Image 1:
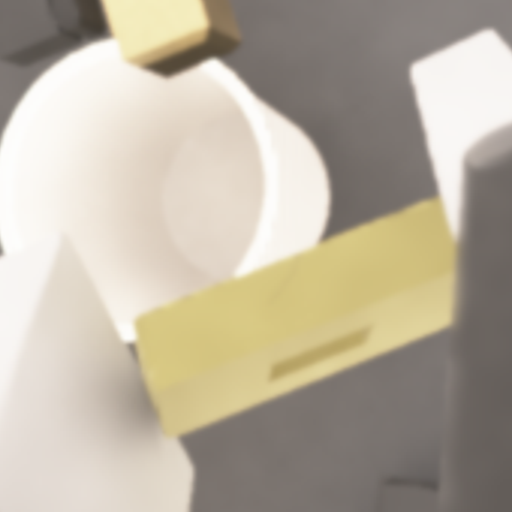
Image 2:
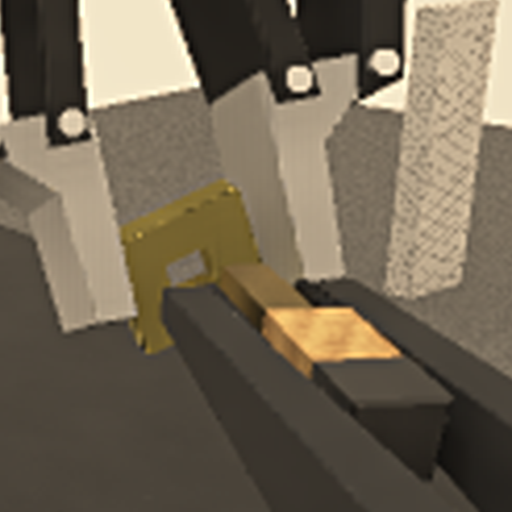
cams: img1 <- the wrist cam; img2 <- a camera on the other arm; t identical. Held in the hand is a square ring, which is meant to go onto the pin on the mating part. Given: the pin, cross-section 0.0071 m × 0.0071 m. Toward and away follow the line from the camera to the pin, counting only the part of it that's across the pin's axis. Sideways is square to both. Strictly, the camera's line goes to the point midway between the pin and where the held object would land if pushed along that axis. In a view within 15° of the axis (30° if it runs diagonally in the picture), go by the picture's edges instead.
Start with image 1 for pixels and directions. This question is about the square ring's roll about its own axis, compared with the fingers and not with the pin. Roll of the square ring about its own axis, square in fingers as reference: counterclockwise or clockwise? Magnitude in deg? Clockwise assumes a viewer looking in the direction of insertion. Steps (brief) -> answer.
Across its leading end, its midline runs from (136, 350) to (445, 228)
Square in the fingers, that would run from (145, 356) to (445, 218)
So it's rolled about 17° clockwise
=> 17 degrees clockwise
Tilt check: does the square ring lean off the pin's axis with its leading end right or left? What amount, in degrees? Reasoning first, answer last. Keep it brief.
Leading end at (294, 288)
10 mm back along its center line: (346, 418)
If it were straight, that would be at (335, 422)
The difference has a component of 11.8 px right
At about 13.97 px/mm, that's 11.8 / 13.97 = 0.8 mm
Its tail end leans asin(0.8 / 10) = 5° that way, so its leading end points left
=> 5 degrees left
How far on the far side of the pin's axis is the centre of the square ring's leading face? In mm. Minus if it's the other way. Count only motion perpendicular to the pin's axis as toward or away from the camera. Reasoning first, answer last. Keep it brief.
Image 1: leading end at (294, 288), pin at (185, 60)
Image 2: leading end at (192, 274), pin at (240, 282)
Let g be the gap along the axis, d the offset away from image 1's camera, and s the offset to the right in image 1
s ≈ 2.8 mm
In image 1 it looks 18.4 mm out along the axis: 0.96 g + 0.28 d = 18.4
In image 2 it looks 6.4 mm out along the axis: 0.54 g - 0.76 d + 0.37 s = 6.4
Solving: g = 17.6 mm, d = 5.4 mm
=> 5.4
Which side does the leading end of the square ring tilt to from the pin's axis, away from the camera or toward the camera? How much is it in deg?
2 degrees away
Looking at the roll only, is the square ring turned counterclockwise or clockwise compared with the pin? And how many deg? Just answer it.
24 degrees clockwise
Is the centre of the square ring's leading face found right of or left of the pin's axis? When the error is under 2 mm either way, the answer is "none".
Right
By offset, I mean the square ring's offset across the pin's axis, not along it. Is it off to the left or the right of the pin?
right
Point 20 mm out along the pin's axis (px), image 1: (263, 322)
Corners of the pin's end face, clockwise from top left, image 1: (136, 68), (204, 39), (233, 52), (167, 79)
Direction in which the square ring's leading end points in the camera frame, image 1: [-0.37, -0.85, 0.37]
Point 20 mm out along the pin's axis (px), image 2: (196, 237)
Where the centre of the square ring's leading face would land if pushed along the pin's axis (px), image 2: (229, 316)
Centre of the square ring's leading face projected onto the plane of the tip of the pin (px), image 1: (227, 68)
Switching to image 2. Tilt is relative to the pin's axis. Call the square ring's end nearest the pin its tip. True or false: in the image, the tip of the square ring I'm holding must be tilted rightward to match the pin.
False
